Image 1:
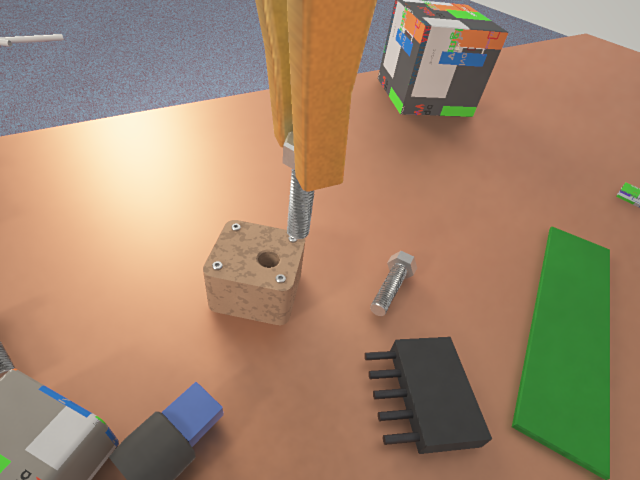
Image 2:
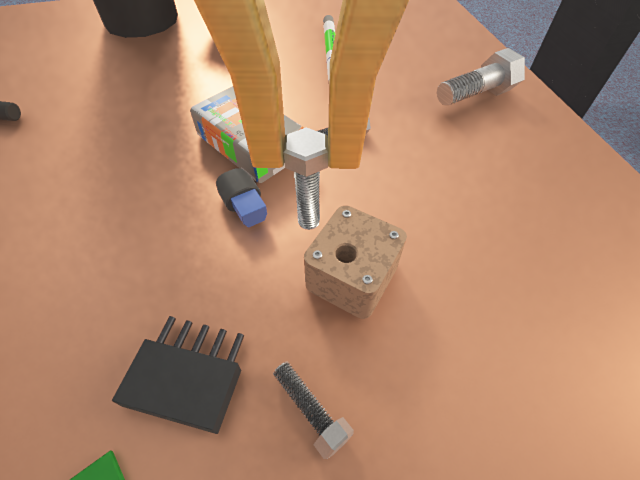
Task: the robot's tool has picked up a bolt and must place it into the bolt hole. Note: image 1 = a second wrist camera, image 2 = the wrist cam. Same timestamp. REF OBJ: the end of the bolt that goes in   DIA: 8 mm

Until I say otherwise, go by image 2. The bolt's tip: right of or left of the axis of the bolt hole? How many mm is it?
15.0 mm left

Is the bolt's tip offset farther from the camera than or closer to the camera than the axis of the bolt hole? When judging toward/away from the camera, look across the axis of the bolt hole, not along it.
Closer

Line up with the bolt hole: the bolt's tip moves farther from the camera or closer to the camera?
Farther

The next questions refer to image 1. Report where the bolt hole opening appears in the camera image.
[268, 258]

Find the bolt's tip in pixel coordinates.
[297, 232]

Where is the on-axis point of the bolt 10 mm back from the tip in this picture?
[300, 210]

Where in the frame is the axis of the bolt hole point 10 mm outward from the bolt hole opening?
[269, 241]

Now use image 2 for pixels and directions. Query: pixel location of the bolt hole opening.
[346, 253]

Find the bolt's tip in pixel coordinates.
[308, 221]

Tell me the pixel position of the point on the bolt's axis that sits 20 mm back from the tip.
[307, 182]

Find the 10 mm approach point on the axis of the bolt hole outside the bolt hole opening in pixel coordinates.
[347, 239]

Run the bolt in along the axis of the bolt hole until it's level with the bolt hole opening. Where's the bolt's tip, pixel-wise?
[310, 263]

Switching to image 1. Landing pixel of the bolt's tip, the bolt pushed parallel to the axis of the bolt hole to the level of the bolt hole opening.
[292, 282]
